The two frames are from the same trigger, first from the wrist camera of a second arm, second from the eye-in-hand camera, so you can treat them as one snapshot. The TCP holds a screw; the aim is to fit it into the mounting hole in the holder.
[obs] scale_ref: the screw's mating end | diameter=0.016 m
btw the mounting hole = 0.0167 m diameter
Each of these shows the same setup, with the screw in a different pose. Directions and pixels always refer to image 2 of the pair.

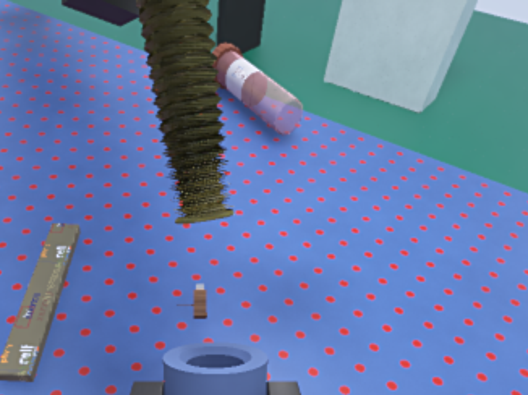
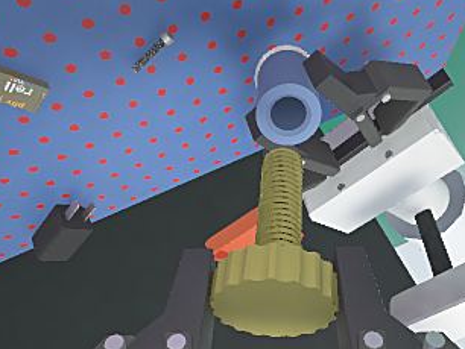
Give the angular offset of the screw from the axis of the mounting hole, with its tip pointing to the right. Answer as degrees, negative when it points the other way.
4
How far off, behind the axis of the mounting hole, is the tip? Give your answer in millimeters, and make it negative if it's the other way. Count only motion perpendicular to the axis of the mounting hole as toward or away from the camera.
0.2

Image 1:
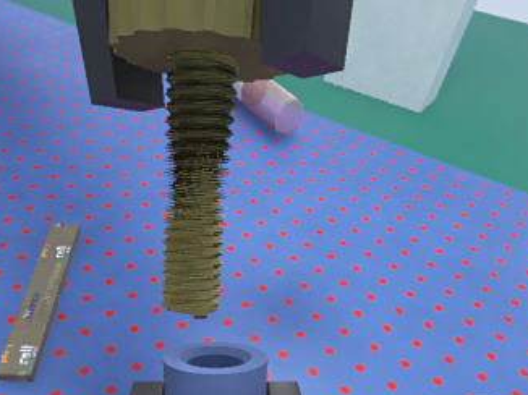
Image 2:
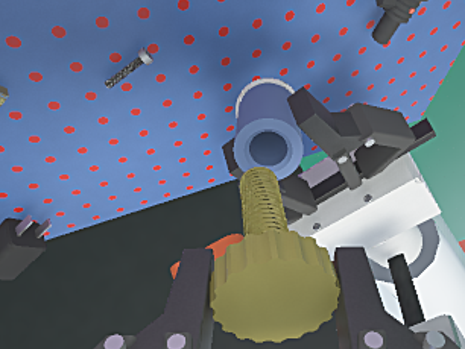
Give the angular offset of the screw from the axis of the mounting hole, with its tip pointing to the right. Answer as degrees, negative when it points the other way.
-6
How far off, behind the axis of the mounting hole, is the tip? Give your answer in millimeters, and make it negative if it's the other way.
6.0

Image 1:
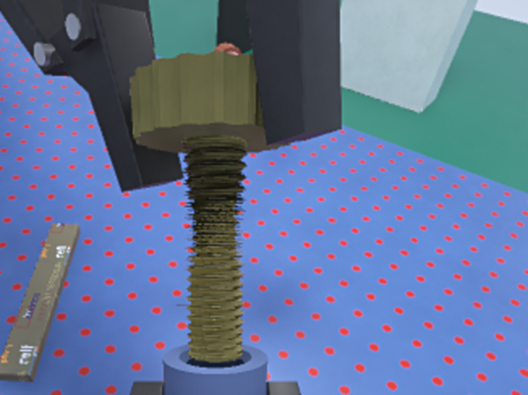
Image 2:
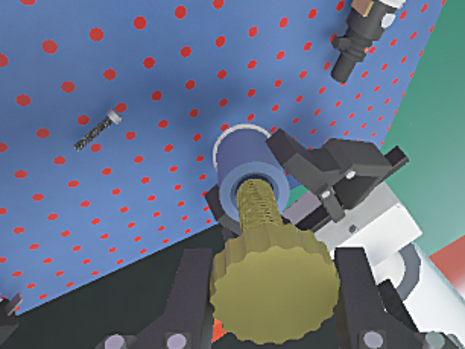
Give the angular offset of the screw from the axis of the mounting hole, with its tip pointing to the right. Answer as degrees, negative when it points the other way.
1
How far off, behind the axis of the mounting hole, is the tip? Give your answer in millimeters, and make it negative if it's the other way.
-0.1

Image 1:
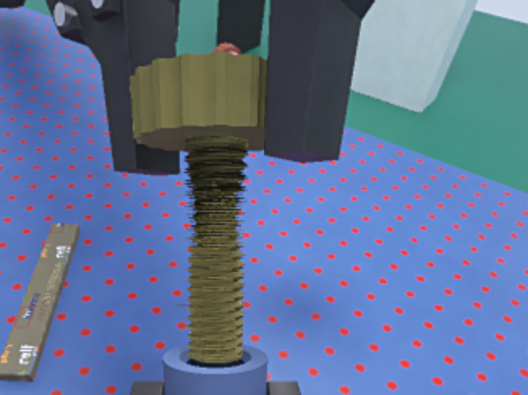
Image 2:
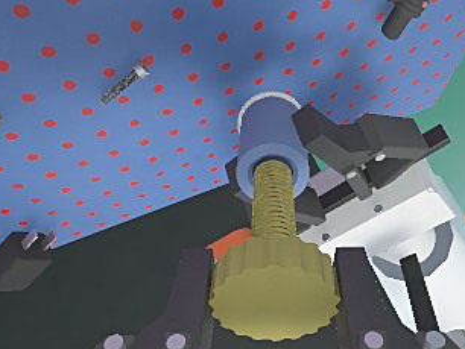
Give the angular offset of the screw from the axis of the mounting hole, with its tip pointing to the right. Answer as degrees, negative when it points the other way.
0
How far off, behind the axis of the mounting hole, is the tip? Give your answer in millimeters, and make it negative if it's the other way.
-0.1

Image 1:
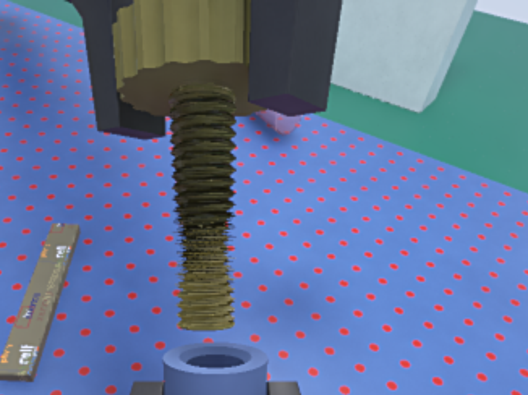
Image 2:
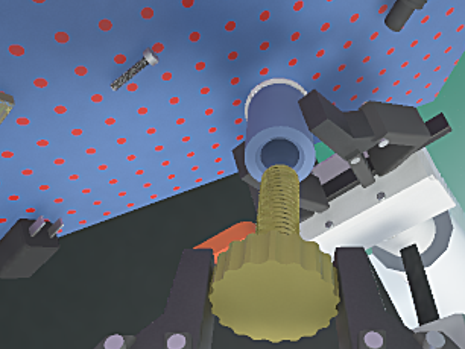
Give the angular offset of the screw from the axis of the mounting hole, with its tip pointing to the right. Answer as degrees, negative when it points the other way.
3
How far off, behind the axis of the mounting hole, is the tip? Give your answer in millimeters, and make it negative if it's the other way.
3.9

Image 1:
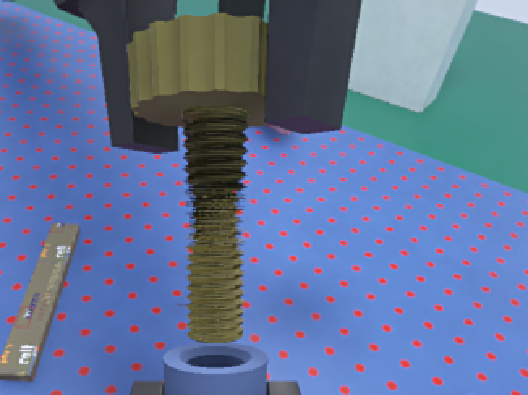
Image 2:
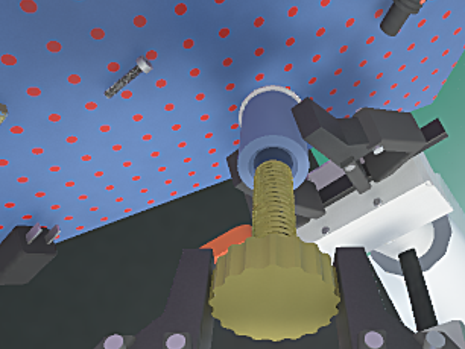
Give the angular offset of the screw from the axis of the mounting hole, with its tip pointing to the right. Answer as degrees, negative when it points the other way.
0
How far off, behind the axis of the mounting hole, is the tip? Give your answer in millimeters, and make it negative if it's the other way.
0.0
